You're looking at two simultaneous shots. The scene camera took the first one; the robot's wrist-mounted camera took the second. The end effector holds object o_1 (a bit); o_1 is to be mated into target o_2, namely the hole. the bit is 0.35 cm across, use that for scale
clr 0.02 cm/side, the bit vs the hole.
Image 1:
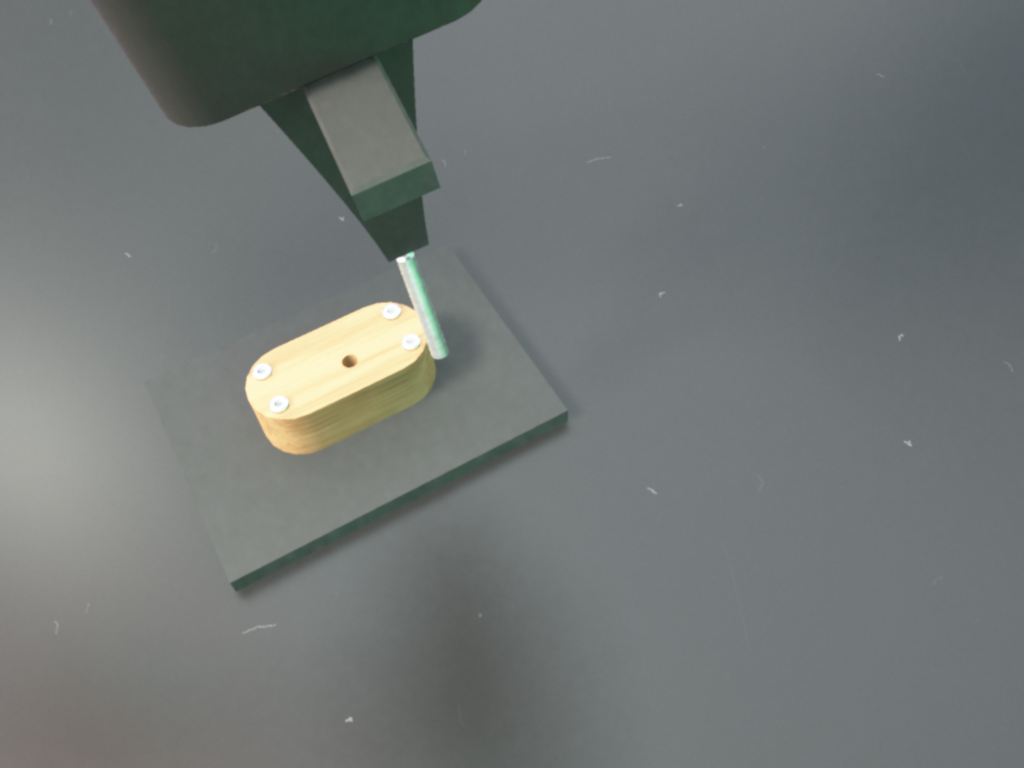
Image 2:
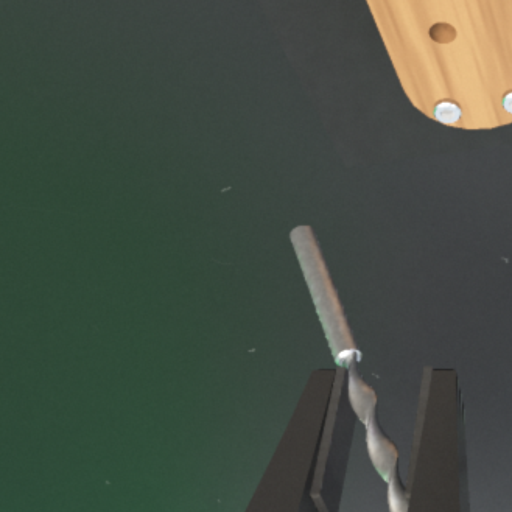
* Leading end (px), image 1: [441, 354]
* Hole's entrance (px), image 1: [349, 361]
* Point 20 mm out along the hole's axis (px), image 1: [331, 306]
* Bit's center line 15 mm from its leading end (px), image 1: [419, 294]
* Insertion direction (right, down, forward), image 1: [0.06, 0.57, 0.82]
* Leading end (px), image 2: [301, 232]
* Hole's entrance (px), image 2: [442, 33]
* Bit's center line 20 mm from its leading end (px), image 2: [340, 336]
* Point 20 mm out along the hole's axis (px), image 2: [441, 141]
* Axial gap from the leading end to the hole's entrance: 20.4 mm
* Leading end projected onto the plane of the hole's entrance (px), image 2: [311, 126]
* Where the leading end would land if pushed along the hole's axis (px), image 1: [452, 409]
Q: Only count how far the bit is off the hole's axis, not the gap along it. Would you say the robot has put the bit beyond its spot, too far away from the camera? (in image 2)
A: Yes
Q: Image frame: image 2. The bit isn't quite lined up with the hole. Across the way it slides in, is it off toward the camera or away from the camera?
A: away
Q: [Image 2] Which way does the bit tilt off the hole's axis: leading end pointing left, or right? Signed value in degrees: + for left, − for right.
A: +18
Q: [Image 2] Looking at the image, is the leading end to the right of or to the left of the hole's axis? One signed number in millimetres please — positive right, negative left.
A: -17.9
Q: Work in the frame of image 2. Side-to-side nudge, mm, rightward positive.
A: 17.9 mm
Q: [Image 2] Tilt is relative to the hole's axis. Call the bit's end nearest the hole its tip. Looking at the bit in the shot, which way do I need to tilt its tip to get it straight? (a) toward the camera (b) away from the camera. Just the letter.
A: a
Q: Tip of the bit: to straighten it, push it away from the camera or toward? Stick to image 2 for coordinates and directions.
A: Toward
